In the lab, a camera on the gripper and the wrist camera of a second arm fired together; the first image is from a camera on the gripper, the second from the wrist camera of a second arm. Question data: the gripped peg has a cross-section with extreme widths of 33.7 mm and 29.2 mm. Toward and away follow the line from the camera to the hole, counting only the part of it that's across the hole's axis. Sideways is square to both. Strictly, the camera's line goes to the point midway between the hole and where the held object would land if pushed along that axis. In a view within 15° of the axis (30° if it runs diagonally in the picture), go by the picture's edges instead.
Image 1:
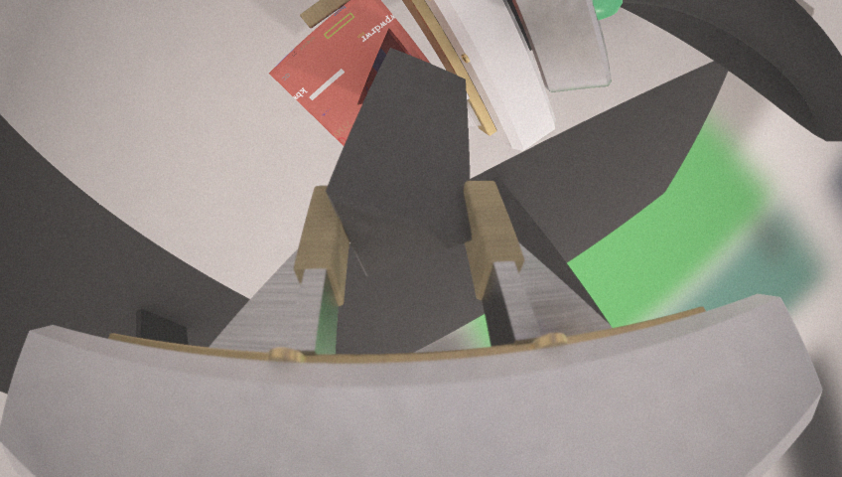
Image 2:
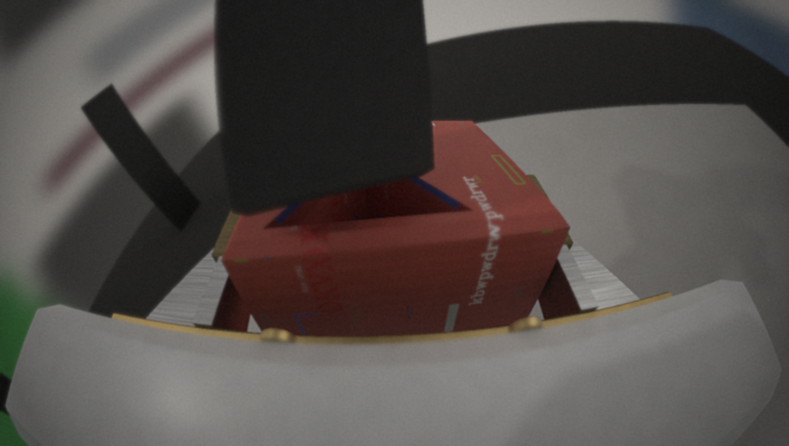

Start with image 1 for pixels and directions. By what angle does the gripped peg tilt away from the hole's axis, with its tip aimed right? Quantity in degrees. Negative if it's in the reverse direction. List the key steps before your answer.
Tip at [419, 80]
50 mm back along its center line: [405, 149]
If it were straight, that would be at [451, 119]
The difference has a component of 55.9 px left
At about 3.34 px/mm, that's 55.9 / 3.34 = 16.7 mm
Its rear end leans asin(16.7 / 50) = 20° that way, so its tip points right
Answer: 20
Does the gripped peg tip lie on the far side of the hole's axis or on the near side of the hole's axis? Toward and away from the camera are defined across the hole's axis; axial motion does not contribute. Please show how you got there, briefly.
Image 1: tip at [419, 80], hole at [395, 74]
Image 2: tip at [322, 186], hole at [365, 186]
Let g be the gap along the axis, d the offset away from image 1's camera, and s the offset to the right in image 1
s ≈ 7.3 mm
In image 1 it looks 7.1 mm out along the axis: 0.24 g + 0.97 d - 0.1 s = 7.1
In image 2 it looks 0.8 mm out along the axis: 0.86 g + 0.02 d - 0.51 s = 0.8
Solving: g = 5.1 mm, d = 6.8 mm
Answer: Far side
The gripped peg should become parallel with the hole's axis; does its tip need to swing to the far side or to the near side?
Far side
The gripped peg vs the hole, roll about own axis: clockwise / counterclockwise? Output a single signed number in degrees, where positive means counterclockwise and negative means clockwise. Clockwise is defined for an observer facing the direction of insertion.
32
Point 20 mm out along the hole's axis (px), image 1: [401, 85]
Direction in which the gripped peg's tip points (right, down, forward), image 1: [0.09, -0.80, 0.59]
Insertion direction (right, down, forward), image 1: [-0.19, -0.65, 0.73]
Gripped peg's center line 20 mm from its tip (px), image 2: [312, 69]
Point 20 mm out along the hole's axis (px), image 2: [358, 86]
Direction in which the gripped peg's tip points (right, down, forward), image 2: [0.07, 0.95, 0.32]
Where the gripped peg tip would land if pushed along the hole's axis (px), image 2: [327, 210]
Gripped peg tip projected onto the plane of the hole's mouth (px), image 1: [417, 77]
